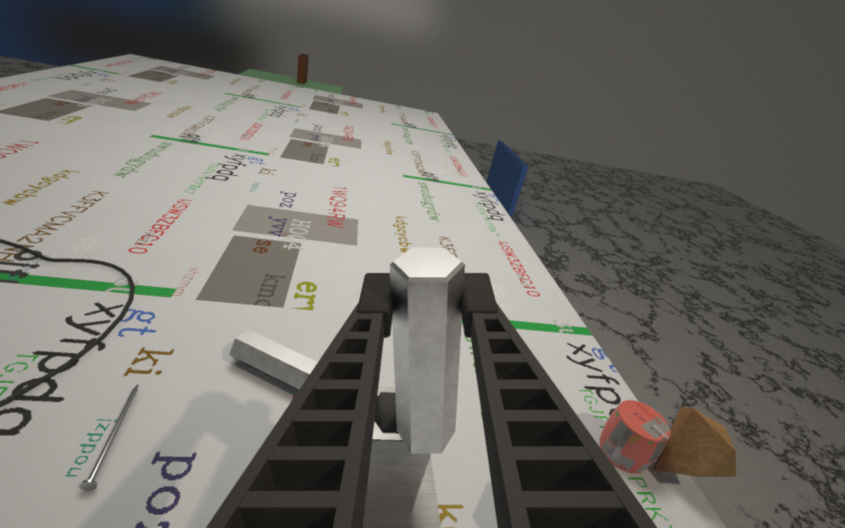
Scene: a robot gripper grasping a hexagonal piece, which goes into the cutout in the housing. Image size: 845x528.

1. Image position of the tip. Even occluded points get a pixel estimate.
[426, 432]

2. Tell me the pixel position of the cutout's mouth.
[396, 412]

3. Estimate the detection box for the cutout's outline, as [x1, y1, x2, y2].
[368, 391, 423, 434]

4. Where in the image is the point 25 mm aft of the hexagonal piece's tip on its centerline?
[426, 383]

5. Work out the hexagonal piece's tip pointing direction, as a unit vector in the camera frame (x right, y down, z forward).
[0.00, 0.87, 0.50]

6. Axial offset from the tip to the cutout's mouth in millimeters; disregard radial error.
5.5 mm

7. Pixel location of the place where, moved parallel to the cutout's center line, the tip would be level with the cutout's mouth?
[423, 442]

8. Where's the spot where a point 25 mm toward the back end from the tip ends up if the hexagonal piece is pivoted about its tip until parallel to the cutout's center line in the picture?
[441, 383]

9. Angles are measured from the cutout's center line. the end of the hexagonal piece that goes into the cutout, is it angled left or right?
right

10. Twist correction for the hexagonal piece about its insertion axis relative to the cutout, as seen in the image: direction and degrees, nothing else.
counterclockwise 7°

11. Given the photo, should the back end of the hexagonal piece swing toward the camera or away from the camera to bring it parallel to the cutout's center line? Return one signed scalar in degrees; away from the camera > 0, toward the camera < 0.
3

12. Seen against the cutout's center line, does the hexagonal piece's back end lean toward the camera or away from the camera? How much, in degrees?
3 degrees toward

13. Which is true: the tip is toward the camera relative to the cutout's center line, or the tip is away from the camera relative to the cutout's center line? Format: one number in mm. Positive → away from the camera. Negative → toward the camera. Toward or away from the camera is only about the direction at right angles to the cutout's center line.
-10.0

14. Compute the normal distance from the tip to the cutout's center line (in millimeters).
16.4
